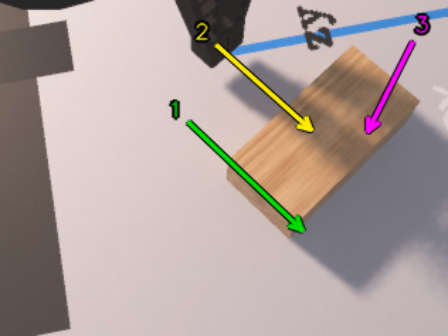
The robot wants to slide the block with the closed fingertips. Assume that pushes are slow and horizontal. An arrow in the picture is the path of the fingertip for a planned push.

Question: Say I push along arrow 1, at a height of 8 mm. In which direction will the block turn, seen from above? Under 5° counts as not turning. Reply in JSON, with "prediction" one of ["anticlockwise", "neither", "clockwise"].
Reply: {"prediction": "anticlockwise"}
